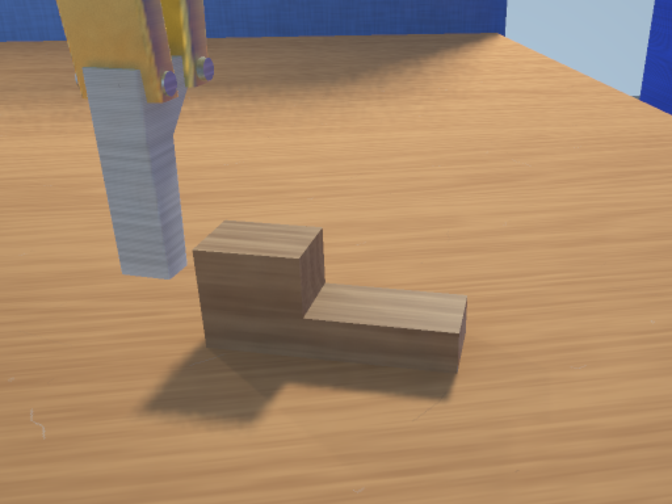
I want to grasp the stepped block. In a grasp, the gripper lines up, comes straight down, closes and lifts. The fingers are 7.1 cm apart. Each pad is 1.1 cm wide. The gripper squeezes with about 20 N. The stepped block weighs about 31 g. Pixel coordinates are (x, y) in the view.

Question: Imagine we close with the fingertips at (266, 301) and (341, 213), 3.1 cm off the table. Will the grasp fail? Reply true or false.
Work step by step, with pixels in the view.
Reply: Way in: clear.
The fingers overlap it by 0.5 cm from their tips.
Width at the pads: 2.5 cm
Once gripped, the pads press on it head-on.
Weight: about 31 g
Center of mass: (310, 301), 0.1 cm horizontally from the middle of where it's gripped
The pads can hold that.
Answer: false
